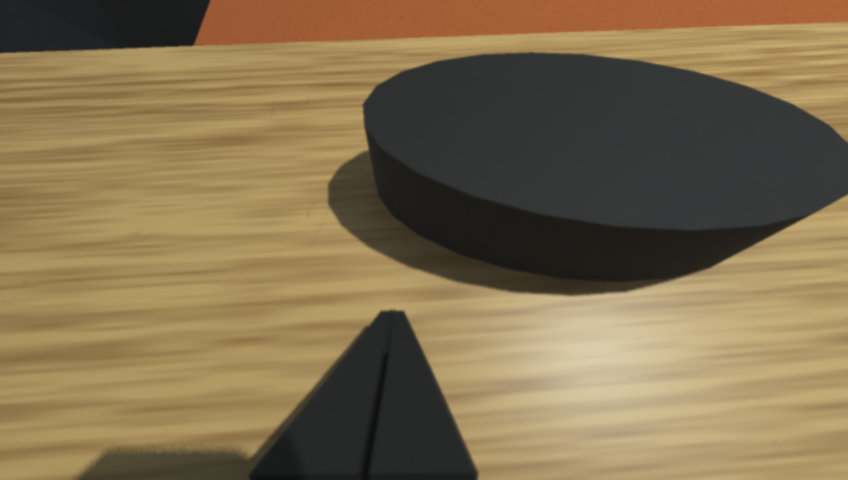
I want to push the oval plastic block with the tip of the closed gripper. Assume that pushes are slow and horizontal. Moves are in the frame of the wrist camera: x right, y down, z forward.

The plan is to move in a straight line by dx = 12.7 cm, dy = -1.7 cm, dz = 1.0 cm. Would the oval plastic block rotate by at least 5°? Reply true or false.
false

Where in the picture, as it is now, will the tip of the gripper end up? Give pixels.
(734, 268)

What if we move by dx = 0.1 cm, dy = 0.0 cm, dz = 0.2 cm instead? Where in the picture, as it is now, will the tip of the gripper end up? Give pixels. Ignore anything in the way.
(396, 319)

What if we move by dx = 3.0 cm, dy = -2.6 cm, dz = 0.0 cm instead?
(480, 244)
